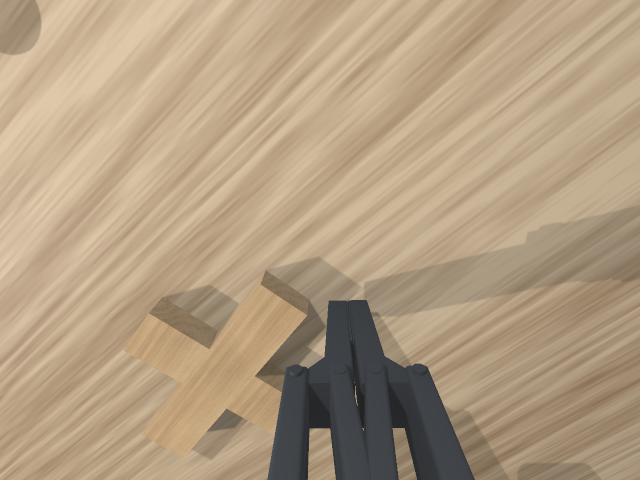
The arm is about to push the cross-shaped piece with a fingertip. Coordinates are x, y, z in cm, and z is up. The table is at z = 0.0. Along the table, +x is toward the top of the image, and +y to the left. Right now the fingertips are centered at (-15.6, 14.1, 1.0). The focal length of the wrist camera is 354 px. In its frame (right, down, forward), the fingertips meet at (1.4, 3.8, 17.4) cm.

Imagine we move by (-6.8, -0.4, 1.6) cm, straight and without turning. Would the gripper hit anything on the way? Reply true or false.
false
